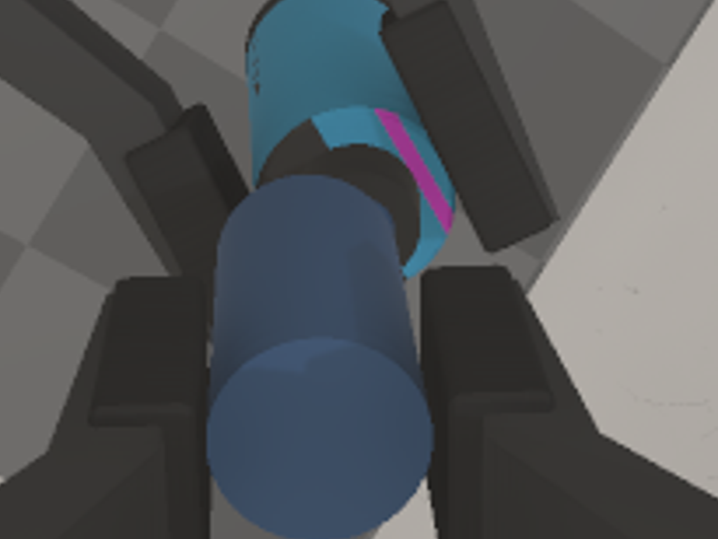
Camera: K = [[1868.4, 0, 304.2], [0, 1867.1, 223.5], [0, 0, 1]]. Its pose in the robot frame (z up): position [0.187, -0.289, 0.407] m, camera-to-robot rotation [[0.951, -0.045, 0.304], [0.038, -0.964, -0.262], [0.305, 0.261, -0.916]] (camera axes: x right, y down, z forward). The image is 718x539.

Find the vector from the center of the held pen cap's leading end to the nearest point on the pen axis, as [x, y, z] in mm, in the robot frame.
[5.7, 0.5, 1.6]
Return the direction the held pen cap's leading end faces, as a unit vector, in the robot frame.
[0.28, 0.08, -0.96]
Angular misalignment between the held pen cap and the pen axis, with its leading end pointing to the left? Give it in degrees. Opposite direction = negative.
-1
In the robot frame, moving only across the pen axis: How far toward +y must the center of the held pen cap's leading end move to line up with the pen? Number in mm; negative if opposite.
0
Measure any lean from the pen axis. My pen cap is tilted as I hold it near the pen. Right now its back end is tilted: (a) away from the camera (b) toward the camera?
b
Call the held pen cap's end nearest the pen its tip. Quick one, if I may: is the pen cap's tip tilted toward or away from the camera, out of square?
Away
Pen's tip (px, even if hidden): [363, 247]
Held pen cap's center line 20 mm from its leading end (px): [312, 336]
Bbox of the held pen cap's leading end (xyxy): [217, 174, 396, 341]
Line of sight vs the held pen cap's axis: 21°
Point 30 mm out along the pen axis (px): [389, 378]
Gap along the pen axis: 2 mm
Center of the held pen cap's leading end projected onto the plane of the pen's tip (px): [306, 250]
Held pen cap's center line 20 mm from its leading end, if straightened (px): [317, 344]
